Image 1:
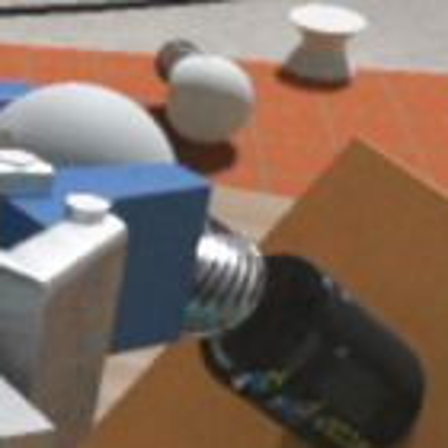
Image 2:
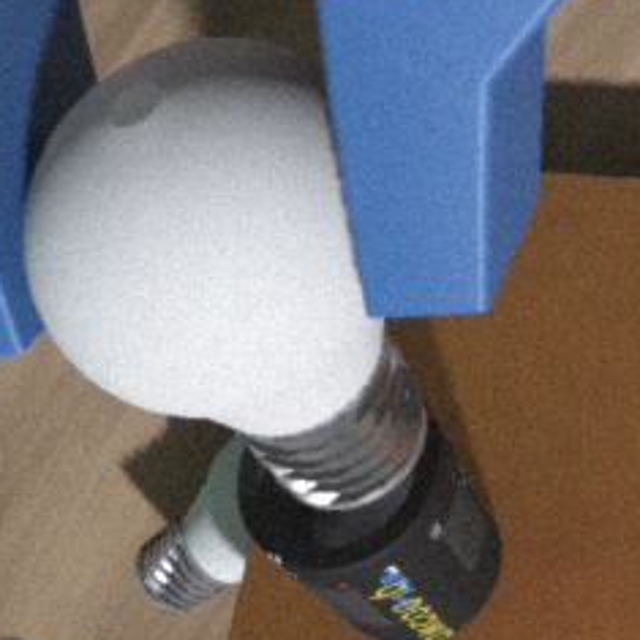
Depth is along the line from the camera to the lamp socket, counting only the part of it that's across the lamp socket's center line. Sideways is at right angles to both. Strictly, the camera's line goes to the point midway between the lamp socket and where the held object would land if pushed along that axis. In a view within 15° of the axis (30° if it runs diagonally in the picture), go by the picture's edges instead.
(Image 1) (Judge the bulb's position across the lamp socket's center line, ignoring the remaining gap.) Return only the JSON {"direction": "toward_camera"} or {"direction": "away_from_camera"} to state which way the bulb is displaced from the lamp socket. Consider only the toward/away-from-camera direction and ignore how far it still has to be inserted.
{"direction": "away_from_camera"}
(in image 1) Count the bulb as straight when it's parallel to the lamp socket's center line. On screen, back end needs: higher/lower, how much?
Higher, 3°
